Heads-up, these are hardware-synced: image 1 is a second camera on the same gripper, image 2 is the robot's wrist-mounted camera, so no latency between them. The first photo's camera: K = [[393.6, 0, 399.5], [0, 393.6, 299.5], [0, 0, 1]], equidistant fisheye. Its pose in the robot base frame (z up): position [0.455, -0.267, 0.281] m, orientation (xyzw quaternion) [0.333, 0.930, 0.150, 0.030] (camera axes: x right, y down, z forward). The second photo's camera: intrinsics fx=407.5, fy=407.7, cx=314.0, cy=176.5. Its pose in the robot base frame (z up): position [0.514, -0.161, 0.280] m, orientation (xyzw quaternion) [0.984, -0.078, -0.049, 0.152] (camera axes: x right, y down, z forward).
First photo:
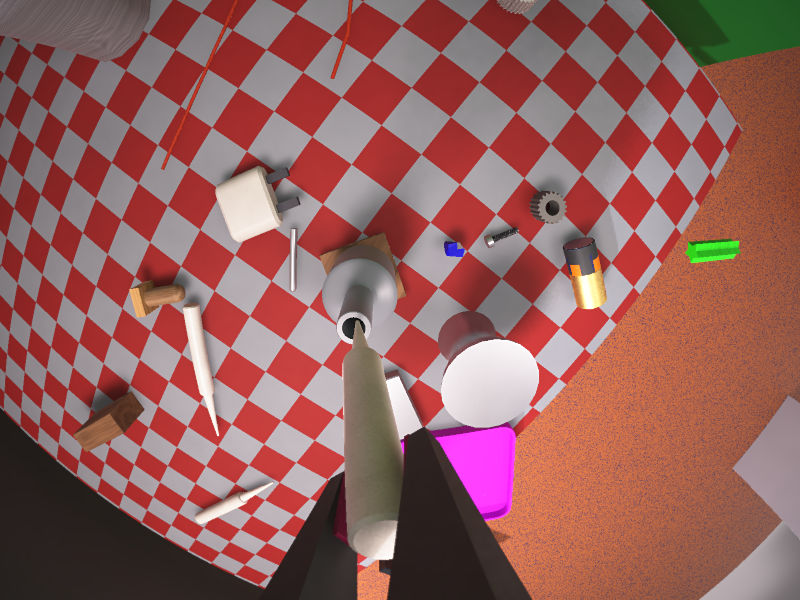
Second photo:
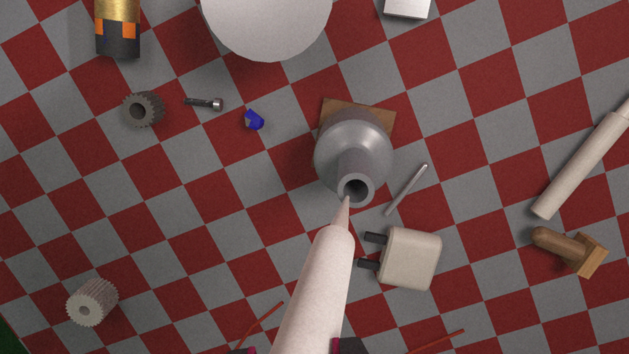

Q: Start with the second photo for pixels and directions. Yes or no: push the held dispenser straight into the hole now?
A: No. Swing the held dispenser's back end 5.4° to the right, pivoting on its tip. Move the held dispenser 4 mm to the right and 2 mm nearer to the camera. Then guide it straight in.
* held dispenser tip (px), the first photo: [357, 322]
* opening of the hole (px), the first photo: [353, 328]
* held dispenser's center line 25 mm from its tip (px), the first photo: [359, 341]
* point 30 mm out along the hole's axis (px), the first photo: [349, 355]
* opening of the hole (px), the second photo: [355, 191]
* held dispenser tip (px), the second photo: [347, 197]
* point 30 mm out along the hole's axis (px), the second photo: [357, 218]
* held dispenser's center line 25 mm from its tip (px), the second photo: [341, 219]
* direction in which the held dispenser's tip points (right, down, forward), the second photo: [0.17, -0.29, 0.94]
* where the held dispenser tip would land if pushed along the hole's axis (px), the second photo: [347, 195]
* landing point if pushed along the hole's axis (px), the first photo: [357, 320]
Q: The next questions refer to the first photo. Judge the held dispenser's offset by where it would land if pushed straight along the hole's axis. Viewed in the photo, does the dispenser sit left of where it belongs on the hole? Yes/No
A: No
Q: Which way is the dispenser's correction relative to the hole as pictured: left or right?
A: Left
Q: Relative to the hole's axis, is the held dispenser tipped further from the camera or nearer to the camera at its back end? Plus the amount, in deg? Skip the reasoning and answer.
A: 2.8° nearer
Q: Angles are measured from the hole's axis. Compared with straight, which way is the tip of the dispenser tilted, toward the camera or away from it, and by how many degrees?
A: Away from the camera, 2.8°
